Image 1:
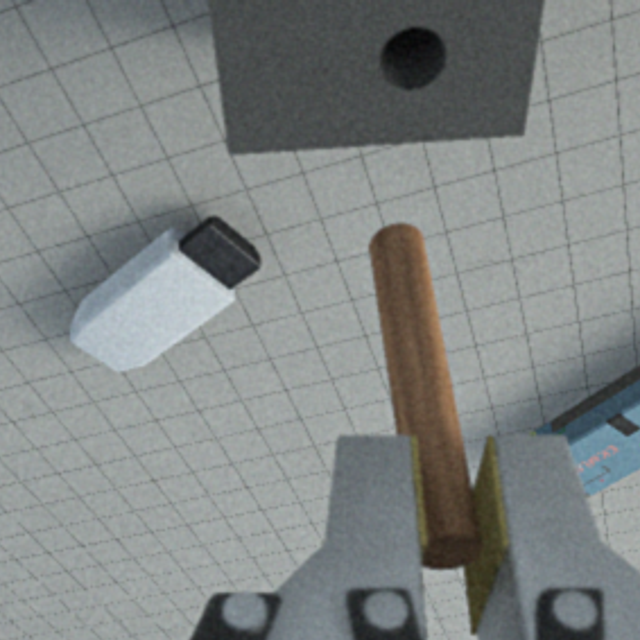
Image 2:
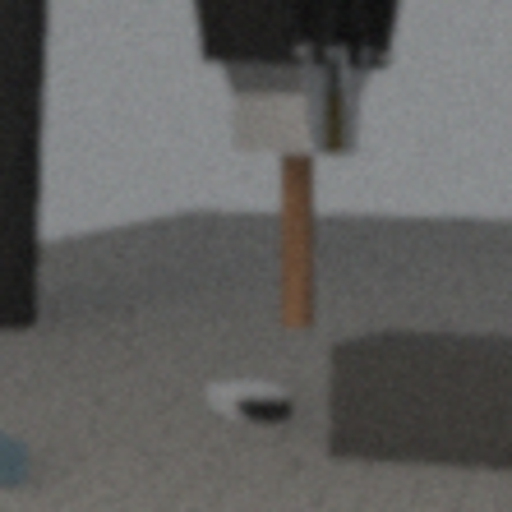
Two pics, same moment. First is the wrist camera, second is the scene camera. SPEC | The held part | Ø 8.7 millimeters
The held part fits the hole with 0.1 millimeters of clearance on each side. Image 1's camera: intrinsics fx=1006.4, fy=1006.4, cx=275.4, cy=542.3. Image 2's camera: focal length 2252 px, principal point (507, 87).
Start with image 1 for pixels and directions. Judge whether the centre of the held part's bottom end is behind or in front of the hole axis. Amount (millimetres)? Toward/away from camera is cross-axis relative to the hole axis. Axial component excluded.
29.3 mm behind
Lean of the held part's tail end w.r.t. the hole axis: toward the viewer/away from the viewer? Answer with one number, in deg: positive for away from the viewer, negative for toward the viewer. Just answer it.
1
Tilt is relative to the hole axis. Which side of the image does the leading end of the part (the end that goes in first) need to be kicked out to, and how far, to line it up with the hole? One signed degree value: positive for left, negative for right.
-3°
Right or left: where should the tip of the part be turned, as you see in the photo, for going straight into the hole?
right
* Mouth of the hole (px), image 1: (413, 59)
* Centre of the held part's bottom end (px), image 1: (396, 245)
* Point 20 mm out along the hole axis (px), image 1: (425, 153)
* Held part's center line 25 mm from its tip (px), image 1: (416, 363)
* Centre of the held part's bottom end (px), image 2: (298, 326)
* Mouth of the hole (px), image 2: (399, 340)
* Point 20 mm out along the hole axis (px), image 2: (401, 264)
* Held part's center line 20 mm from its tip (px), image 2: (298, 252)
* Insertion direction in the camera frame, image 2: [-0.02, 1.00, -0.01]
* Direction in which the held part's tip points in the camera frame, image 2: [0.00, 1.00, 0.03]
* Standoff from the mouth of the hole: 2.0 mm
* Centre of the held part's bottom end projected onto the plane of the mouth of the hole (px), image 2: (298, 333)
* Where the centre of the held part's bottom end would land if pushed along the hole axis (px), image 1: (395, 236)
